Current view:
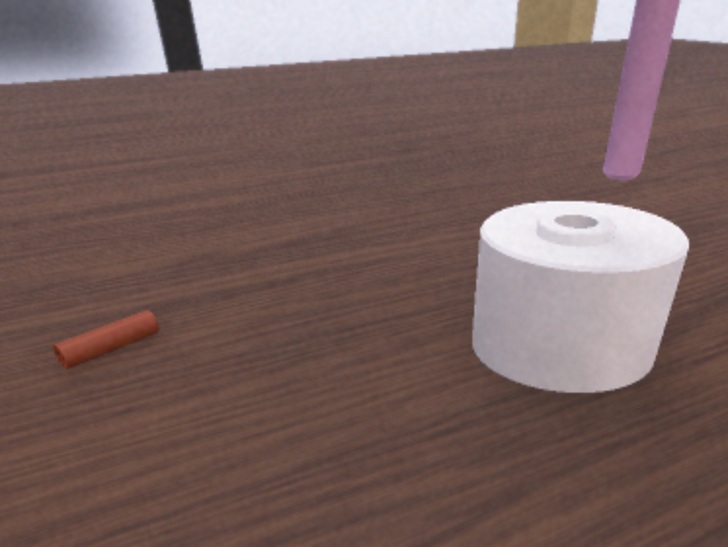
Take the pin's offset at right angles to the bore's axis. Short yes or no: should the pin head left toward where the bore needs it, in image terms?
Yes
